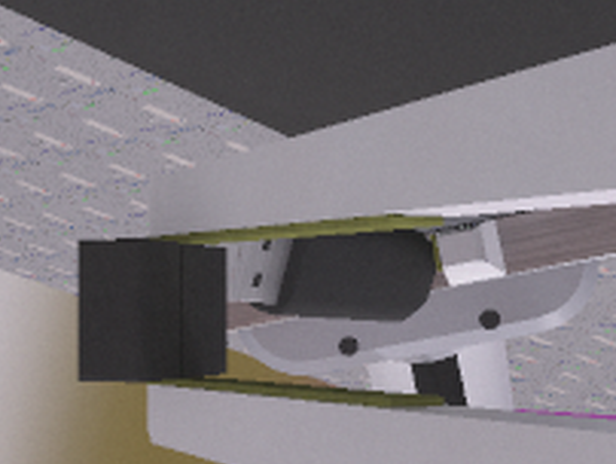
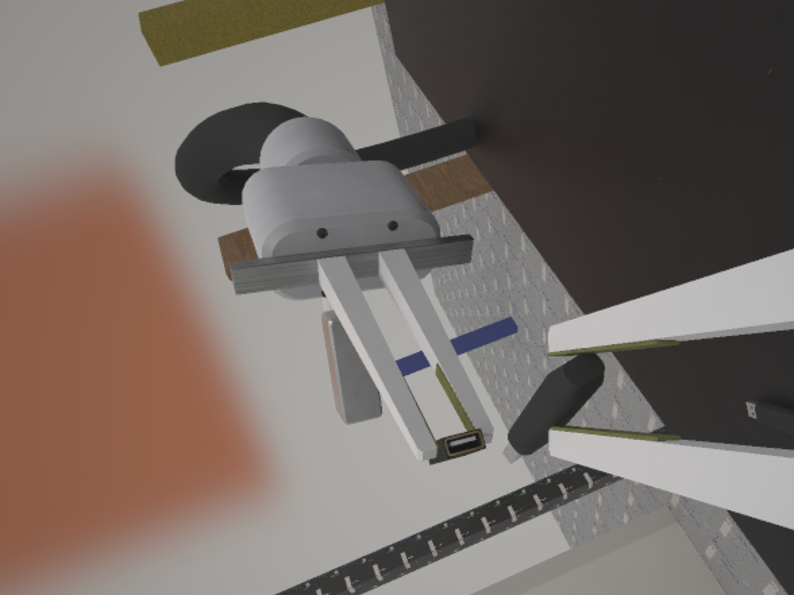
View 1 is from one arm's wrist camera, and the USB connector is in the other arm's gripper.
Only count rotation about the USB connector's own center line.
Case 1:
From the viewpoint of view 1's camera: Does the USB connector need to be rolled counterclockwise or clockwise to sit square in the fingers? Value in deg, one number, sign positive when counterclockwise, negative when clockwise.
31
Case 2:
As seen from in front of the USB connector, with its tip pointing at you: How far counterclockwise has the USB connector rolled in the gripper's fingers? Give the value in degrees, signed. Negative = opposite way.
-31
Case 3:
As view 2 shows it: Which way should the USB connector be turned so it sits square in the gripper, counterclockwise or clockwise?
clockwise
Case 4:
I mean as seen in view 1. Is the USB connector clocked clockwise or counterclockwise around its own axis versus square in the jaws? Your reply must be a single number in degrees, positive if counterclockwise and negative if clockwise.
-31
